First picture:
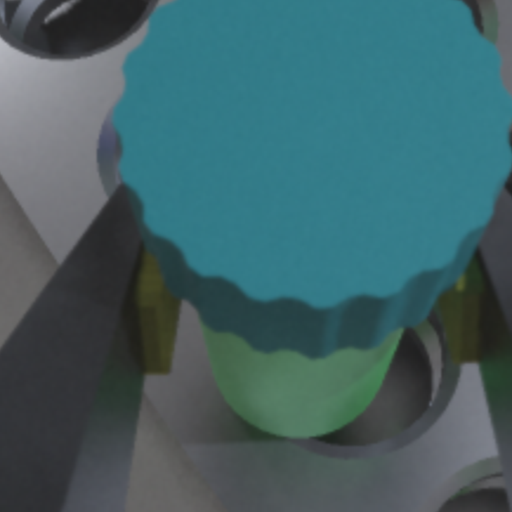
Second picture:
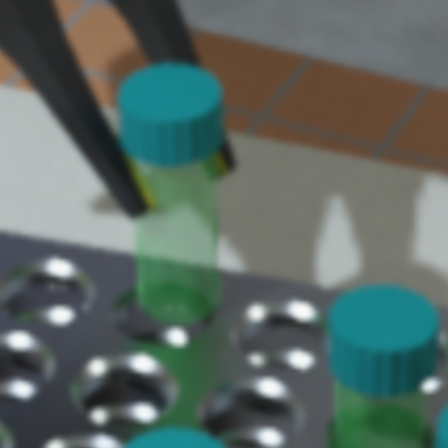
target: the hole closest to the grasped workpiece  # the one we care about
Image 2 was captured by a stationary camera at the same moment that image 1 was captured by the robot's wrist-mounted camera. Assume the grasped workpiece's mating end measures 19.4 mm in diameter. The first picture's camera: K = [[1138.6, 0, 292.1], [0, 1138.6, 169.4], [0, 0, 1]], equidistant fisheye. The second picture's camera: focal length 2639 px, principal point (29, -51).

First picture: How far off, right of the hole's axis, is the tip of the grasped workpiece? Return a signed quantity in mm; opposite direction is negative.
-6
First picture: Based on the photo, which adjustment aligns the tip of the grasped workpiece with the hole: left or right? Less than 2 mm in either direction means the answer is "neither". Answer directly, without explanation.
right
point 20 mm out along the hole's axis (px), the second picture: (160, 245)
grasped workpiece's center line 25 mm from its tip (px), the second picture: (175, 218)
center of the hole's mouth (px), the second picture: (161, 313)
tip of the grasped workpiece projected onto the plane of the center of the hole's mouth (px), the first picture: (298, 353)
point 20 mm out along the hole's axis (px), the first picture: (357, 298)
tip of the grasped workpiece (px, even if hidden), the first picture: (298, 352)
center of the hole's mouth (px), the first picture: (351, 349)
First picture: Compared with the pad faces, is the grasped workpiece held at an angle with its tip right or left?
left
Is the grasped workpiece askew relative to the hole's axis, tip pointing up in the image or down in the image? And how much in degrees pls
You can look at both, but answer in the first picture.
0°
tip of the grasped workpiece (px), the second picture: (179, 301)
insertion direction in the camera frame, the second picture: [0.04, 0.87, 0.50]
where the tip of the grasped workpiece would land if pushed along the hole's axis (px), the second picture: (179, 303)
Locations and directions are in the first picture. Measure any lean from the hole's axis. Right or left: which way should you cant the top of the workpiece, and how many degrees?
Left, 2 degrees
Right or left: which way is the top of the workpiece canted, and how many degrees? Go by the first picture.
Right, 2 degrees
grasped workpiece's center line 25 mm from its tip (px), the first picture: (303, 286)
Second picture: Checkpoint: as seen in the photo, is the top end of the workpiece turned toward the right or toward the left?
left
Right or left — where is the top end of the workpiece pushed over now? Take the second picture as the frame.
It is pushed over to the left.
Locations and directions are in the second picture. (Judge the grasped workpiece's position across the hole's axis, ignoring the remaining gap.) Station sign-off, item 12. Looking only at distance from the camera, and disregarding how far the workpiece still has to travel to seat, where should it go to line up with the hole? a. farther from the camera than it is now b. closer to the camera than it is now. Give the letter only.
b
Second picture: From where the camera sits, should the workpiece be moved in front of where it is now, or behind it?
in front
